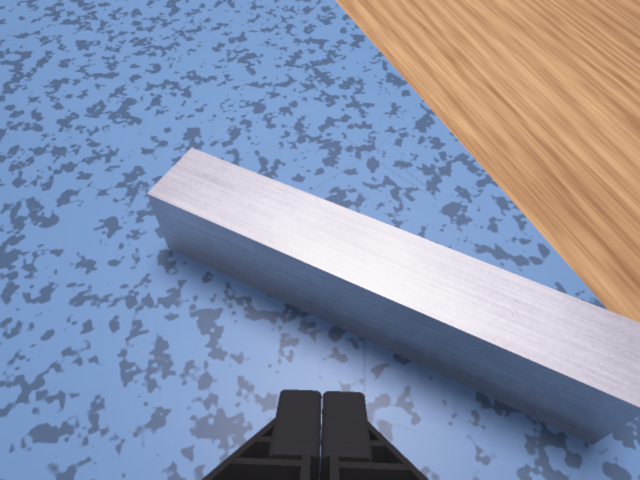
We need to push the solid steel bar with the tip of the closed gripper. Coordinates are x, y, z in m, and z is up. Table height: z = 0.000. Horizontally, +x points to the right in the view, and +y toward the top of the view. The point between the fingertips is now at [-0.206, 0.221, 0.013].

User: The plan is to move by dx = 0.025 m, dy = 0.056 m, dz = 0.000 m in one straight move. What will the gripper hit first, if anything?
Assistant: The solid steel bar

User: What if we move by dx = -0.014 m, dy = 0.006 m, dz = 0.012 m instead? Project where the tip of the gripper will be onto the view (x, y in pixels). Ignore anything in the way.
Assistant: [261, 379]

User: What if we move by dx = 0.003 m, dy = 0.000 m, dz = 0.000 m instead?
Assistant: [335, 421]

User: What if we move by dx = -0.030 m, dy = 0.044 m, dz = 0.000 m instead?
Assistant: [221, 269]

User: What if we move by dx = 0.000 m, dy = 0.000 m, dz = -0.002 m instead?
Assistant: [321, 424]
